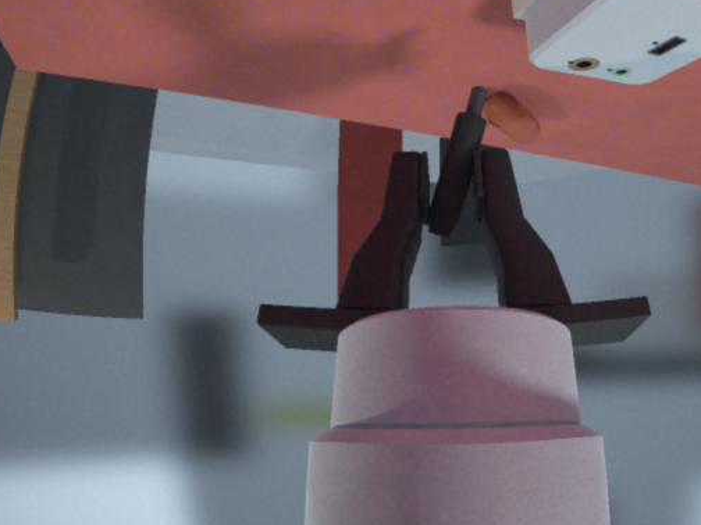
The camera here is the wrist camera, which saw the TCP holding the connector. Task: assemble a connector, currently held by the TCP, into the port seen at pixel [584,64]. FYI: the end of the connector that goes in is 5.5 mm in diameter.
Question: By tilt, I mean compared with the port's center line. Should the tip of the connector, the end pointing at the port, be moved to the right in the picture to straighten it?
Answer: No
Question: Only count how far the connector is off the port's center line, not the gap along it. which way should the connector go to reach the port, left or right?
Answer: right
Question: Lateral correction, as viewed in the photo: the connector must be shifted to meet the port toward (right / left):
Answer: Right
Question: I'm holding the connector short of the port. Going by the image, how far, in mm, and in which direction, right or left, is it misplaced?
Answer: 36.6 mm, left
